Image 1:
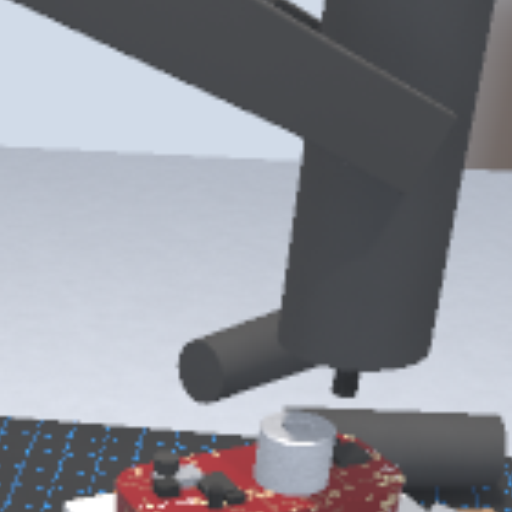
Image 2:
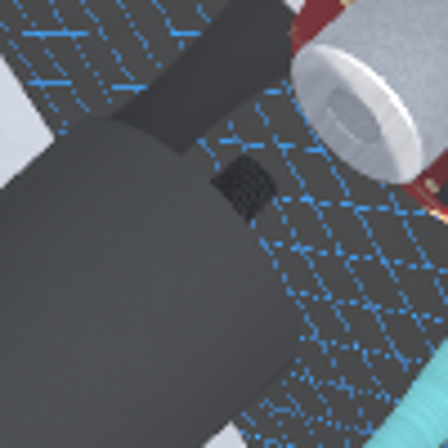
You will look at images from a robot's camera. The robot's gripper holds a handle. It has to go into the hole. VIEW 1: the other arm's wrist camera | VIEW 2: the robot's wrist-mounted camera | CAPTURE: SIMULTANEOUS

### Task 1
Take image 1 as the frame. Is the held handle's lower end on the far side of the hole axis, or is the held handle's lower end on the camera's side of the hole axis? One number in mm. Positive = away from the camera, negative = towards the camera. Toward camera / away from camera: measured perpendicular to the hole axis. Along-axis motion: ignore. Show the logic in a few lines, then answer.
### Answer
Image 1: leading end at [344, 393], hole at [297, 426]
Image 2: leading end at [258, 175], hole at [353, 117]
Let g be the gap along the axis, d the offset away from image 1's camera, and s the offset to the right in image 1
s ≈ 9.2 mm
In image 1 it looks 8.4 mm out along the axis: 0.91 g + 0.42 d - 0.01 s = 8.4
In image 2 it looks -2.3 mm across the axis (down is positive): 0.86 d - 0.51 s = -2.3
Solving: g = 8.0 mm, d = 2.8 mm
So: 2.8

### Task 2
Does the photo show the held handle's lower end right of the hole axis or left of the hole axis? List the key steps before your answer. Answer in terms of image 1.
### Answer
Leading end at [344, 393], hole at [297, 426]
Gap along the axis ≈ 8.1 mm
Pushed straight in, it lands at [338, 425]
Its miss has a component of 40.4 px right
Scale that way ≈ 4.37 px/mm
Offset = 40.4 / 4.37 = 9.2 mm
So: Right

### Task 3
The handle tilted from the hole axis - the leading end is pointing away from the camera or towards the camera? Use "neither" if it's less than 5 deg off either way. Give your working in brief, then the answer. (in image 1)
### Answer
If it were straight, the handle would be seen about 67° from end-on
It's seen about 67° from end-on
Its back end leans 67 - 67 = 0°
So: neither
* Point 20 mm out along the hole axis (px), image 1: [309, 343]
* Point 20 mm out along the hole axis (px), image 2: [223, 237]
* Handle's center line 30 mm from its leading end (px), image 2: [57, 357]
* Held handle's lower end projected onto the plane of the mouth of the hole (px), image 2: [307, 130]

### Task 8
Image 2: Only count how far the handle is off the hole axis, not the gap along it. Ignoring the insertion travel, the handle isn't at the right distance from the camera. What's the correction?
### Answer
Bring it closer to the camera.
